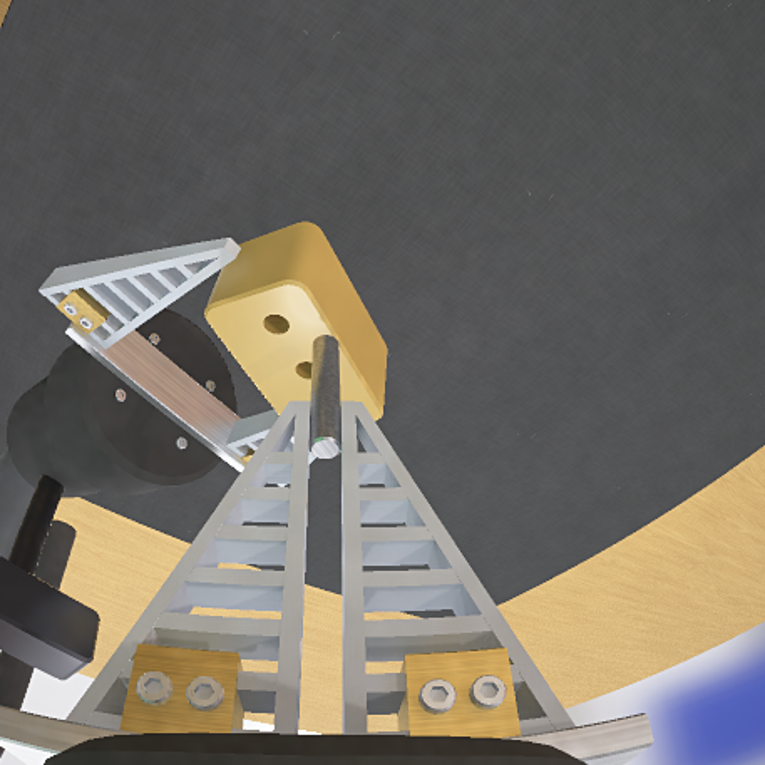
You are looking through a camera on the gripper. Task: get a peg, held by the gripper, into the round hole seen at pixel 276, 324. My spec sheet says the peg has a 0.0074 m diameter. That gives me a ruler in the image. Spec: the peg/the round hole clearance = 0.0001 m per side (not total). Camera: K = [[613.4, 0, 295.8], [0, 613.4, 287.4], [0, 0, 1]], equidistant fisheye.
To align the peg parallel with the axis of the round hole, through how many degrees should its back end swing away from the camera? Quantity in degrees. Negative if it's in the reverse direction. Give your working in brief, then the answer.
If it were straight, the peg would be seen about 45° from end-on
It's seen about 37° from end-on
Its back end leans 45 - 37 = 8° closer to the camera, so its tip points farther from the camera
Answer: 8
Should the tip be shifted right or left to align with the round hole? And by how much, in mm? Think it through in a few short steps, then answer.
Tip at (325, 344), round hole at (276, 324)
Gap along the axis ≈ 5.9 mm
Pushed straight in, it lands at (328, 329)
Its miss has a component of 52.0 px right
Scale that way ≈ 3.51 px/mm
Offset = 52.0 / 3.51 = 14.8 mm
Answer: Left, 14.8 mm
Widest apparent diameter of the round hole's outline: 27 px
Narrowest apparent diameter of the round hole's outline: 19 px
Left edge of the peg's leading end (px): (314, 342)
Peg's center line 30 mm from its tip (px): (325, 420)
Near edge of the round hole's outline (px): (278, 314)
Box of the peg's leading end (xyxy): [314, 335, 337, 353]
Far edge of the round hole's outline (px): (274, 333)
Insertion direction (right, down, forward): [0.15, -0.62, 0.77]
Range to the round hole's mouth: 17.6 cm
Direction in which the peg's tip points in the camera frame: [0.04, -0.53, 0.85]
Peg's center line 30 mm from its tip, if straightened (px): (311, 429)
